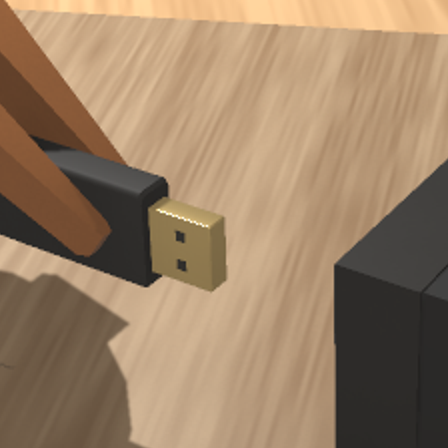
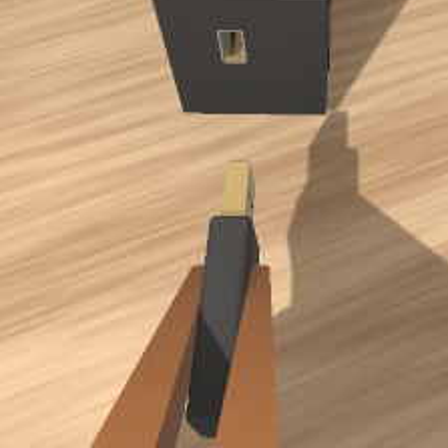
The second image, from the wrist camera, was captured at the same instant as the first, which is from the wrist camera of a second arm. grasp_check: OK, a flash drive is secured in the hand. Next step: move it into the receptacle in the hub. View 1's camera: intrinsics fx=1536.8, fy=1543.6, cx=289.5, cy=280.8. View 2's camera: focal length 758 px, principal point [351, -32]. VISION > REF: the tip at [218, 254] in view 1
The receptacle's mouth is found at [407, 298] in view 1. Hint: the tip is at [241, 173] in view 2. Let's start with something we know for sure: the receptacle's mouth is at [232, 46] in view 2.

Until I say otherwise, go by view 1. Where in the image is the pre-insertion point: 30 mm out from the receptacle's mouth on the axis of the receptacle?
[242, 243]
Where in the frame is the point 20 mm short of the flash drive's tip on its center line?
[118, 220]
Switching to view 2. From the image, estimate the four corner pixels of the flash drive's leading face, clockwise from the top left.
[227, 160], [250, 160], [255, 186], [234, 186]
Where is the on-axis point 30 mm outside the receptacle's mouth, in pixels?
[217, 169]
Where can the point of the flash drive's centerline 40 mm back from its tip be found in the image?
[219, 397]
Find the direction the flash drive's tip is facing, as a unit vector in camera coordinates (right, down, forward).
[0.00, -0.76, 0.64]
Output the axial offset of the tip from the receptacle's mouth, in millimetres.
31 mm
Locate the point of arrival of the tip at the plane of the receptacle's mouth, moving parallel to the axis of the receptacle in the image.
[254, 46]
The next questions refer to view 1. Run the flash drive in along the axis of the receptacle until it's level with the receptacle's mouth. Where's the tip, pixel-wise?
[390, 313]
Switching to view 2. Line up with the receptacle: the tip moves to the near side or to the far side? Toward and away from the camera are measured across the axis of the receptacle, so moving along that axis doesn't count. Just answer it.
far side
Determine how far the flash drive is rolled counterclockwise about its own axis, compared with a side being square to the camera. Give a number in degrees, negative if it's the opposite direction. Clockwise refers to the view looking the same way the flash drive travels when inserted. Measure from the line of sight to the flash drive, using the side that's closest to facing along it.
9
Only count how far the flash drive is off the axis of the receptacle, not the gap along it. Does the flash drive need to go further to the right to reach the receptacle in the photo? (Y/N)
N
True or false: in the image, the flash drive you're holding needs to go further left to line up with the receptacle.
True
